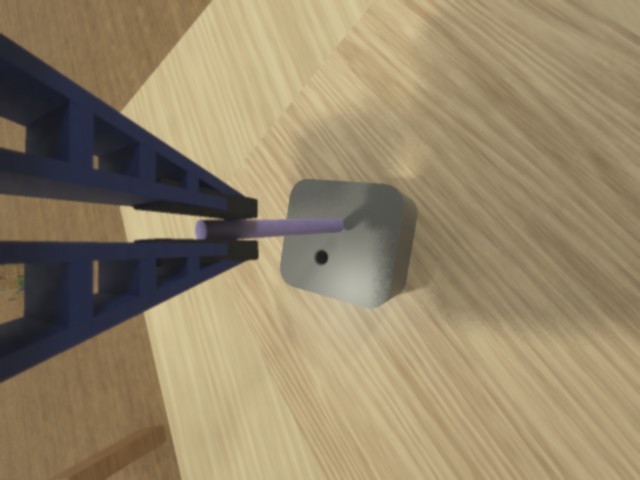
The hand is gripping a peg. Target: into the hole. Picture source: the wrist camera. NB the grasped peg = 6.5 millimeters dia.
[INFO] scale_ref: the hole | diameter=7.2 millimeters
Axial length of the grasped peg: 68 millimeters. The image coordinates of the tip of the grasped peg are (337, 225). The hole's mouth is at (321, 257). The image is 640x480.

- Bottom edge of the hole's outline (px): (321, 264)
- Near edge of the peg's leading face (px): (343, 225)
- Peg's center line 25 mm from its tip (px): (301, 227)
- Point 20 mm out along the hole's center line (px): (300, 259)
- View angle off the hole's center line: 29 degrees
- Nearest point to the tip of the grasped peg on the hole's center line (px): (314, 257)
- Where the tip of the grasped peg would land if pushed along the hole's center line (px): (343, 226)
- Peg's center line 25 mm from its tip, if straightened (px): (310, 221)
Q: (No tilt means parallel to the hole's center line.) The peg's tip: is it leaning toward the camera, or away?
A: toward
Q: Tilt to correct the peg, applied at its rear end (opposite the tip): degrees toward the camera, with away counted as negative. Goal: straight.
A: 10°
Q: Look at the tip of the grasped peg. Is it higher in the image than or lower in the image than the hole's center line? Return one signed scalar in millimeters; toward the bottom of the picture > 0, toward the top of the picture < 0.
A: -15.7
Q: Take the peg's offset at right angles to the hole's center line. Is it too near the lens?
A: Yes
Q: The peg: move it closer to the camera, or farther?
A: Farther
